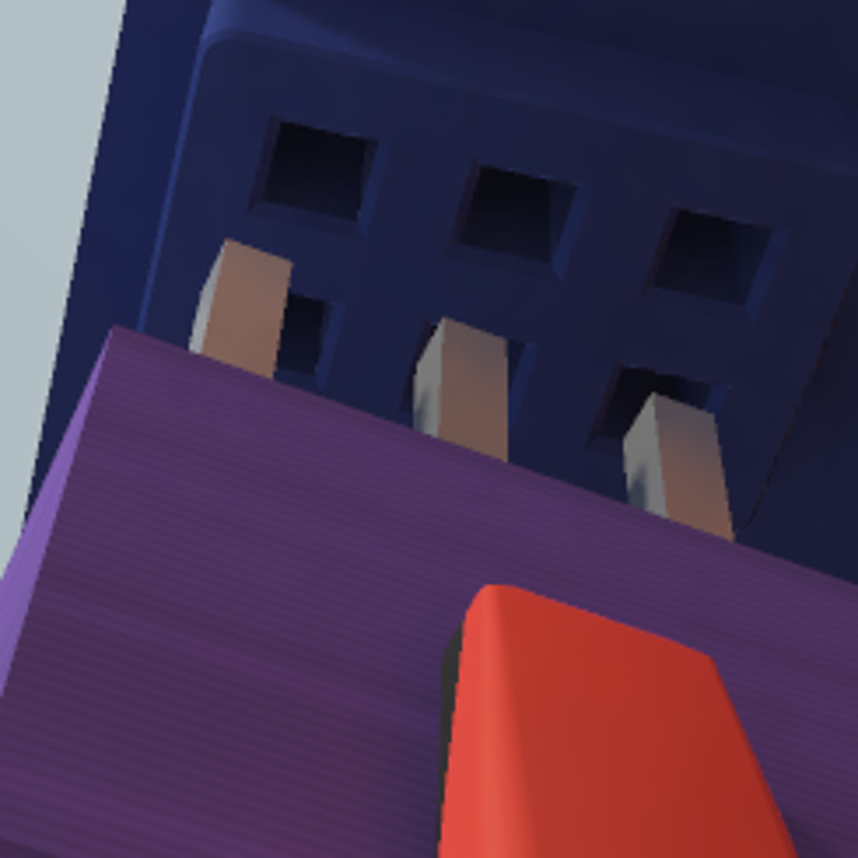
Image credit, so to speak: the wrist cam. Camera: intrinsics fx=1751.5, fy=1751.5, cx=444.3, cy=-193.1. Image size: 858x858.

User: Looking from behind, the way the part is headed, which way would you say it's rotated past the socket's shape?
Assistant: Clockwise.
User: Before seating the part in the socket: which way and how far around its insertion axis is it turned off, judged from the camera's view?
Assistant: clockwise 9°
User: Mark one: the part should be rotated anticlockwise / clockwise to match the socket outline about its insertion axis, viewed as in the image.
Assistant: anticlockwise
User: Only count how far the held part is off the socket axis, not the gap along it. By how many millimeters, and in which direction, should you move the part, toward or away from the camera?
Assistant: 0.8 mm away from the camera
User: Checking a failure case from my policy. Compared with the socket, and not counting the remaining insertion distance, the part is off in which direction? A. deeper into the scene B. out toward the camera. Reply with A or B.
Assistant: B
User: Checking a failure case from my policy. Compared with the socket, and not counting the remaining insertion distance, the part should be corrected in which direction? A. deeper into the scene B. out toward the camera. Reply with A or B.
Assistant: A
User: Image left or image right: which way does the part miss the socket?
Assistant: Image left
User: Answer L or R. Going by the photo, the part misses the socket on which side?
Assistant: L
